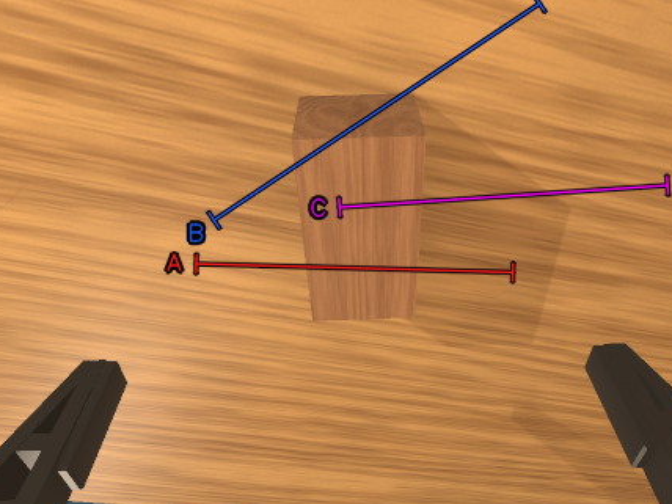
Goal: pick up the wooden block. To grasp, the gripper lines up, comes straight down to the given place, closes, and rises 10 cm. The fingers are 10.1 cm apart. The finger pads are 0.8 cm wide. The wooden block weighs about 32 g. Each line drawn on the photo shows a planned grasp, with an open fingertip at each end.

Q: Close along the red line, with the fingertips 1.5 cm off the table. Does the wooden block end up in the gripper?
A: Yes.
